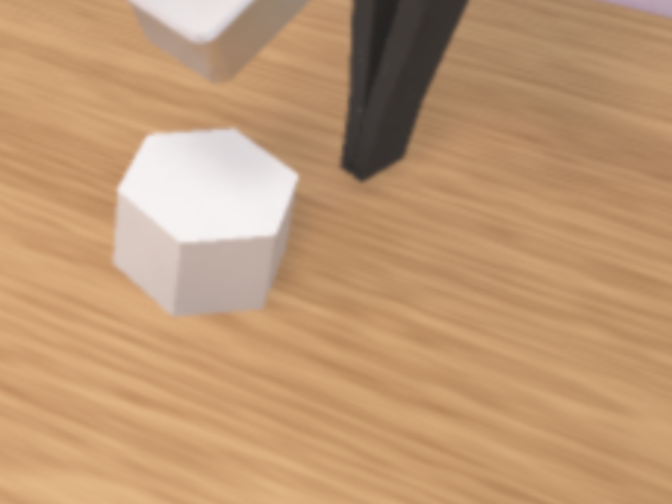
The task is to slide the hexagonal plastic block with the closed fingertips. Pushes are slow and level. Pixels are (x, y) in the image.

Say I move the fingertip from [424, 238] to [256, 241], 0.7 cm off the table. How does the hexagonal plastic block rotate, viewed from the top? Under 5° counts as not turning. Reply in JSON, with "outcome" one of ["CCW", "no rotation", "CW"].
{"outcome": "no rotation"}
